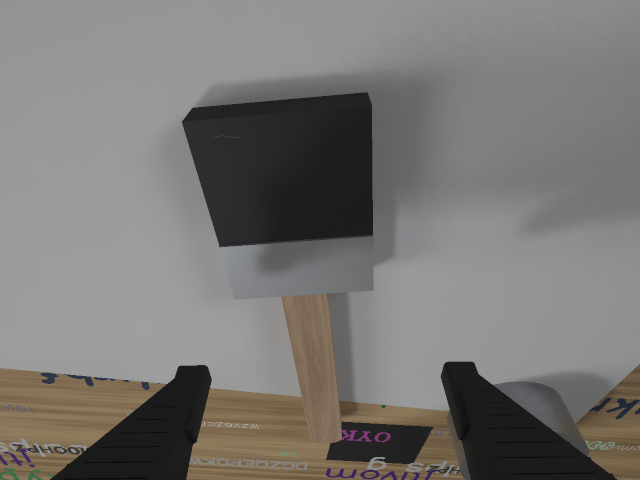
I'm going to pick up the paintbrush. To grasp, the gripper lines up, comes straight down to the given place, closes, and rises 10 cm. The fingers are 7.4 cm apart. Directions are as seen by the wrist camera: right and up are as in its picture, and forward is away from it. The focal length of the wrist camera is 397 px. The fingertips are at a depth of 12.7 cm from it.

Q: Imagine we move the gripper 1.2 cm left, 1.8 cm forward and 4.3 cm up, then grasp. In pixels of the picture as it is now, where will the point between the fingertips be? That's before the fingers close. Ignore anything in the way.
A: (291, 236)

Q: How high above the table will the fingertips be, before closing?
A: 0.7 cm

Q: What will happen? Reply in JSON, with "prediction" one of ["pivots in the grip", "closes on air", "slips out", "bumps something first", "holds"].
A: {"prediction": "holds"}

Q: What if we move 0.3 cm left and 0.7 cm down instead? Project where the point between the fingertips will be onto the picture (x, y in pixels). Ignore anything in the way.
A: (317, 392)

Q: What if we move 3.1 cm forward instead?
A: (324, 345)

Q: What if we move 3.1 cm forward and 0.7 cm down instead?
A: (324, 361)
